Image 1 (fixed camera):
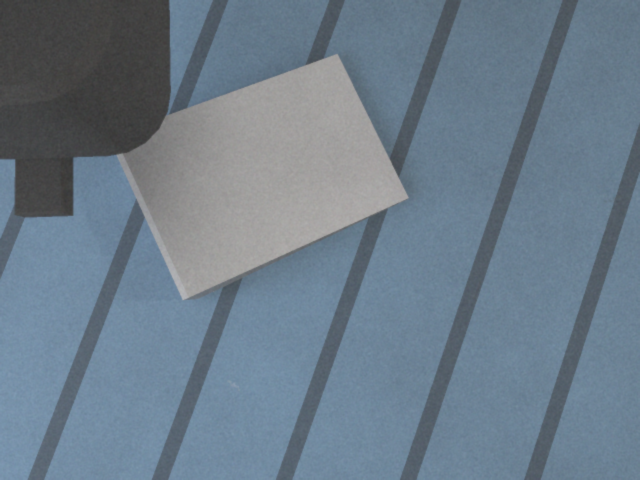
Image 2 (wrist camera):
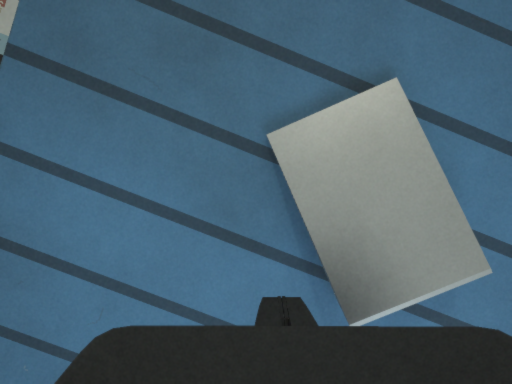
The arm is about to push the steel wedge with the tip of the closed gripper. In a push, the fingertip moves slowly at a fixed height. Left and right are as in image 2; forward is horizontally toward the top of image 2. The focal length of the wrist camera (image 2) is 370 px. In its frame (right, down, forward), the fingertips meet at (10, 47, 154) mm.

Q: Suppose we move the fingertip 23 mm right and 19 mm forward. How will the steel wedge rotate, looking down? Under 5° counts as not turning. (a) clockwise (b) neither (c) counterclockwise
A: b

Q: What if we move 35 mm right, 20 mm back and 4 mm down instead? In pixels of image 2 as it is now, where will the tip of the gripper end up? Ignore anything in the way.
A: (359, 344)

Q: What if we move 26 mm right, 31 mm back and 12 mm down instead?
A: (334, 356)
